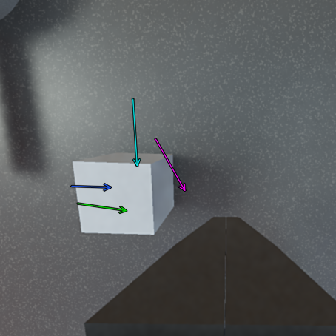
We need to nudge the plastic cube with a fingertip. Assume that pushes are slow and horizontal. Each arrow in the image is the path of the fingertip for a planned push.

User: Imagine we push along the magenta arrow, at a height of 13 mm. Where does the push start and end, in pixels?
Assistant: From (155, 139) to (184, 190)

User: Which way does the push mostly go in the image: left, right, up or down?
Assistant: down

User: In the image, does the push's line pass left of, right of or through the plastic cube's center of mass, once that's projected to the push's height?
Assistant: Right of it

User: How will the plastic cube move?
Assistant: It slides, and turns clockwise by about 45° (seen from above).
